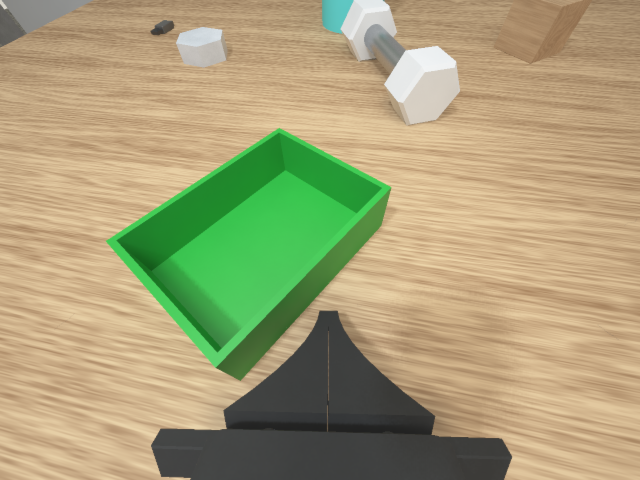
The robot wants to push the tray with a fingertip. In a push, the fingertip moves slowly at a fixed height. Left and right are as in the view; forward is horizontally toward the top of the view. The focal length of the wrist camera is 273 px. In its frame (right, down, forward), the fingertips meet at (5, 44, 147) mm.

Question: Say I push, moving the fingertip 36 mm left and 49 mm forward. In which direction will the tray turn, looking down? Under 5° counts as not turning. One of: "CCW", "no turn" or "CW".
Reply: no turn

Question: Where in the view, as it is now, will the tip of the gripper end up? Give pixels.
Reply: (270, 247)

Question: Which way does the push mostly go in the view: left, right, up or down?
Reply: up
